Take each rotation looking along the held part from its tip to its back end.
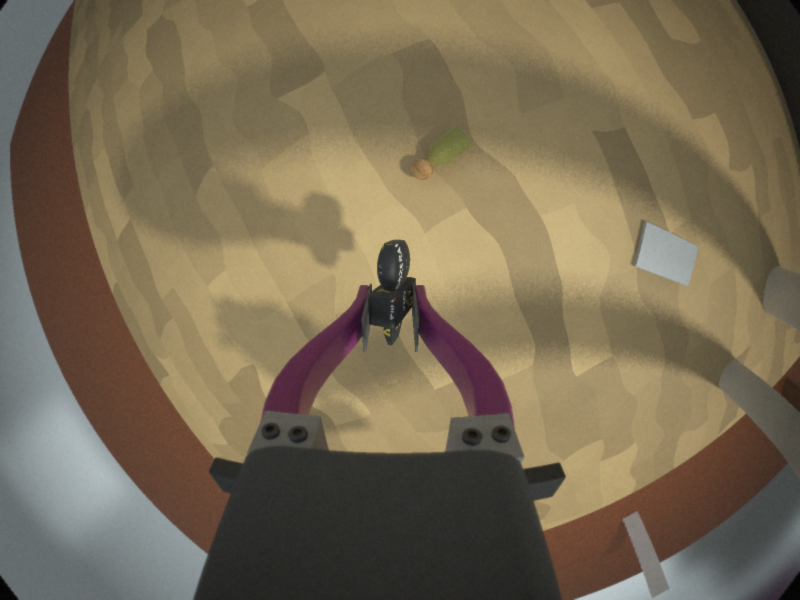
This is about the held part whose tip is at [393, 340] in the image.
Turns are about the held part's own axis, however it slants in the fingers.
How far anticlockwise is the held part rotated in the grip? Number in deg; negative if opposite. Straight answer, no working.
+17
